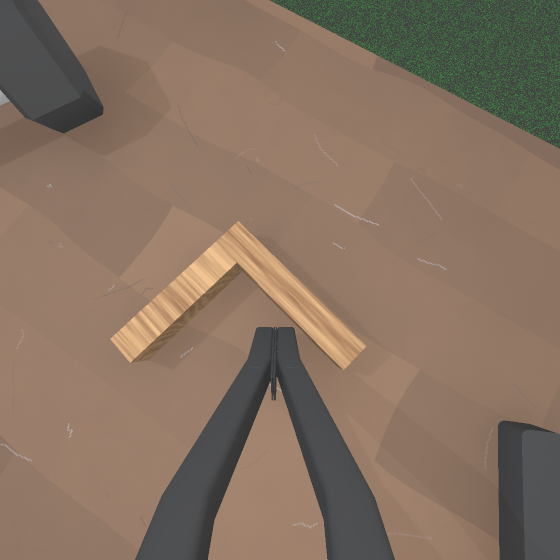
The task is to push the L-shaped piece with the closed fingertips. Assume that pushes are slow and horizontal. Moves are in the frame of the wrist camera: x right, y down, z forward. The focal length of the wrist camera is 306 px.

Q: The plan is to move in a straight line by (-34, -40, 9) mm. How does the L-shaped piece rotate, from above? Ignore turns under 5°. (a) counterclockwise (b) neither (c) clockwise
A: b

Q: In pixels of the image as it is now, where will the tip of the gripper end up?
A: (213, 261)

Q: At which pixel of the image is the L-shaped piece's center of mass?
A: (241, 298)

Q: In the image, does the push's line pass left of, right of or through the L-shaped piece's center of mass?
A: Through it

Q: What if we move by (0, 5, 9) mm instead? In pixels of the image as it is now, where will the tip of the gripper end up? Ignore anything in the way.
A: (275, 342)
